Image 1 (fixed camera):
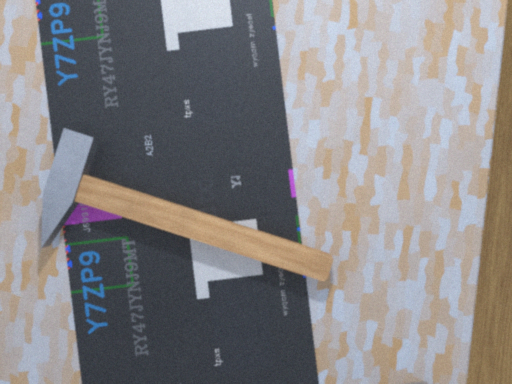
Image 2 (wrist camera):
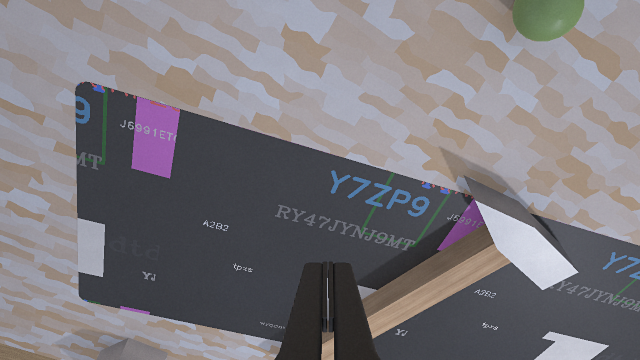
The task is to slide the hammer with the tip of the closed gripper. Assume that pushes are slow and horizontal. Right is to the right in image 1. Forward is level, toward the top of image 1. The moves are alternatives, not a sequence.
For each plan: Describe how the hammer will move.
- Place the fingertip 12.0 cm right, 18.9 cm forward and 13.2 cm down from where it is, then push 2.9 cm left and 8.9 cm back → It slides, and turns clockwise by about 45° (seen from above).
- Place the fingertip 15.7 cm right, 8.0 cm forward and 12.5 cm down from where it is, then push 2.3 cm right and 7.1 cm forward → It slides, and turns counterclockwise by about 20° (seen from above).
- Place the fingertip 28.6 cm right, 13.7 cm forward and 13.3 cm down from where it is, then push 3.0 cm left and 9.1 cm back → It slides, and turns clockwise by about 15° (seen from above).
